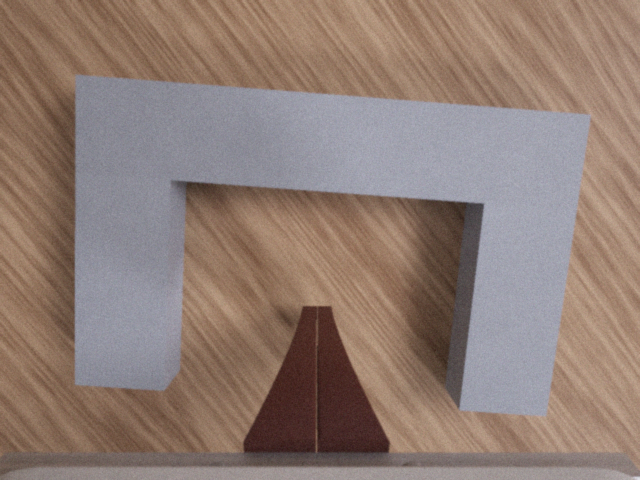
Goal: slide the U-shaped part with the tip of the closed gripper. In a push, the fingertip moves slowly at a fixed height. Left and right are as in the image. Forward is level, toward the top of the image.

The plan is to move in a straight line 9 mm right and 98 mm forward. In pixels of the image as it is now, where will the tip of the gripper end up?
(345, 11)

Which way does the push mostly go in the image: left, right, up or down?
up

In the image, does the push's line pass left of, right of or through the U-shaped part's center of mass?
Through it

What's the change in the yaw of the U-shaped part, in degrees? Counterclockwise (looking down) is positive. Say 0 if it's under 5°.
0
